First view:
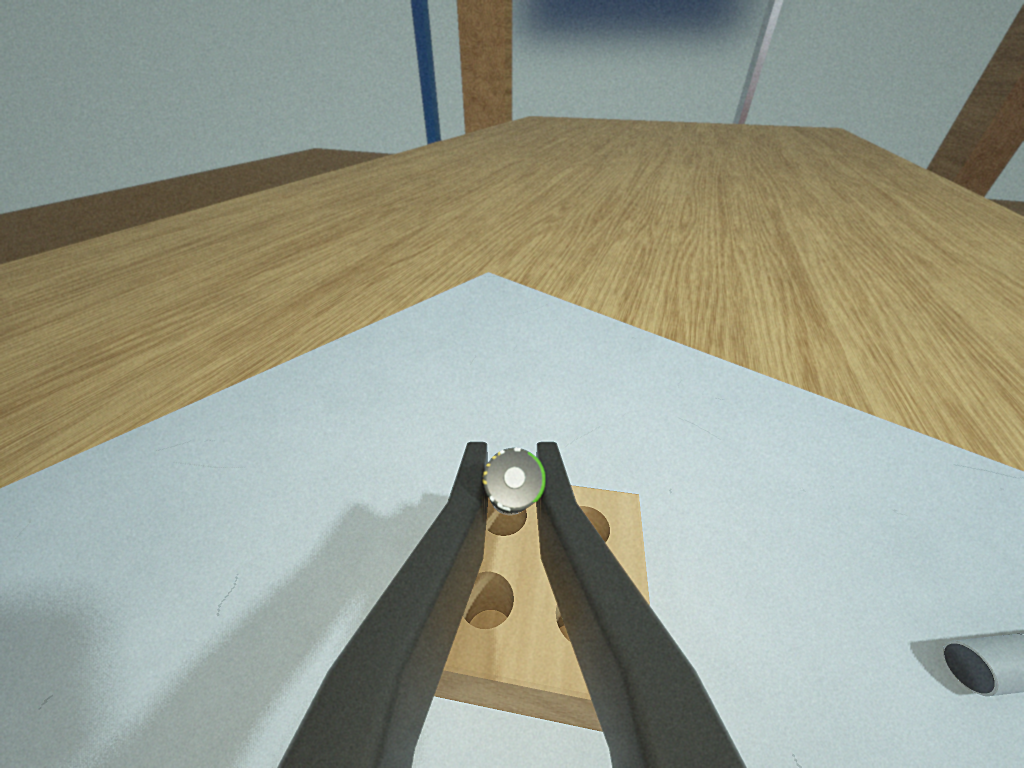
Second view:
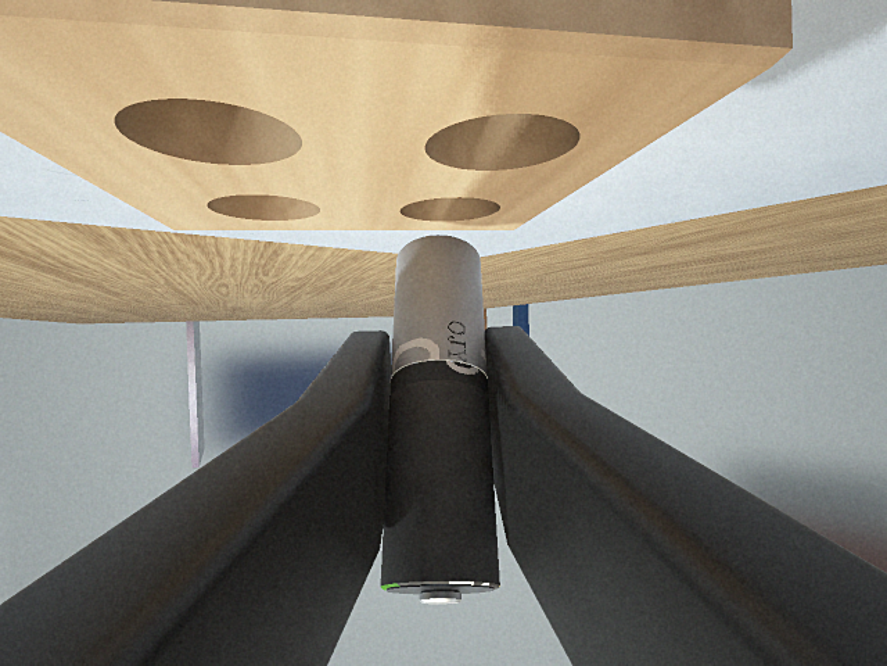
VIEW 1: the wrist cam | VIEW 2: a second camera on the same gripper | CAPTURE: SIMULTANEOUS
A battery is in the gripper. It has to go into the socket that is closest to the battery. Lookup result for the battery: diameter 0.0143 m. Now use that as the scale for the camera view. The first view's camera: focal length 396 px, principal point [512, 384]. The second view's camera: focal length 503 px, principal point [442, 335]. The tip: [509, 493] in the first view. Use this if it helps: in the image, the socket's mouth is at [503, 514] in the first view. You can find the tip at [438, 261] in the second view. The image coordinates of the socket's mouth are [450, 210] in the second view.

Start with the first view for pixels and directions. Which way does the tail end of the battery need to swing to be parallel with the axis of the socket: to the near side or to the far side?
far side
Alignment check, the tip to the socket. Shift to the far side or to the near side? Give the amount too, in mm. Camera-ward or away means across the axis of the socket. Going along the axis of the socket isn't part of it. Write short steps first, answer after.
The first view: tip at [509, 493], socket at [503, 514]
The second view: tip at [438, 261], socket at [450, 210]
Let g be the gap along the axis, d the offset away from the first view's camera, and s the offset to the right in the first view
s ≈ 2.2 mm
In the first view it looks 6.8 mm out along the axis: 0.54 g + 0.84 d - 0.01 s = 6.8
In the second view it looks 8.4 mm out along the axis: 0.97 g + 0.23 d = 8.4
Solving: g = 7.9 mm, d = 3.0 mm
So: near side, 3.0 mm
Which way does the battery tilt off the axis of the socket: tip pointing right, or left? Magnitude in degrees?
left, 1°
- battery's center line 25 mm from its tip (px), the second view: [439, 397]
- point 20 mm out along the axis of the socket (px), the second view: [454, 332]
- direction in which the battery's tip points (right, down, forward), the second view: [-0.01, -0.86, 0.51]
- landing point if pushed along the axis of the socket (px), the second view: [436, 215]
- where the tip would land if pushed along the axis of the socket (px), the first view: [509, 507]
